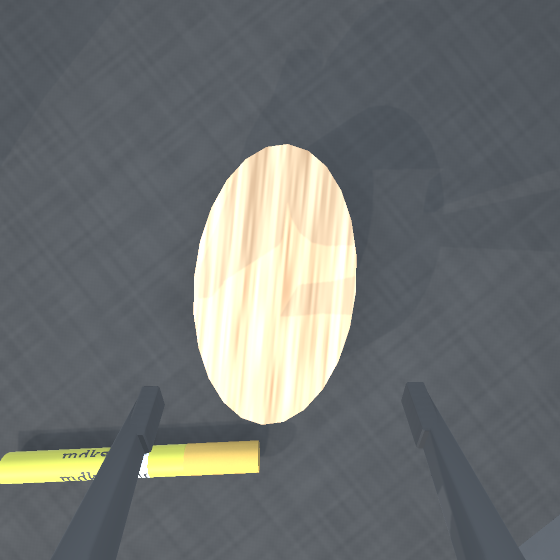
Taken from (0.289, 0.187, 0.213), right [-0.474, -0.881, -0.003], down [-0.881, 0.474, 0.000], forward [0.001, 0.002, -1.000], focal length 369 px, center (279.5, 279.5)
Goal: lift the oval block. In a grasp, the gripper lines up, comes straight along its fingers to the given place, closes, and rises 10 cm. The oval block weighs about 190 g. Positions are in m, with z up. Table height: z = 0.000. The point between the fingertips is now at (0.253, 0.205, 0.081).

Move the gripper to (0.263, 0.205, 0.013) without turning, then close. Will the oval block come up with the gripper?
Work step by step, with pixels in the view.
Open fingertips: (194, 338) and (353, 336)
Their height above the table: 0.013 m
Way in: clear.
The fingers overlap it by 0.039 m from their tips.
Width at the pads: 0.068 m
Once gripped, the pads press on it about 15° from head-on.
Weight: about 190 g
Center of mass: (275, 283)
The pads can hold that.
Answer: Yes.

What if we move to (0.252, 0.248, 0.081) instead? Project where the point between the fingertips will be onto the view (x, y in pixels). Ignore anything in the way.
(179, 453)

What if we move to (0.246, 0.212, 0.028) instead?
(276, 379)
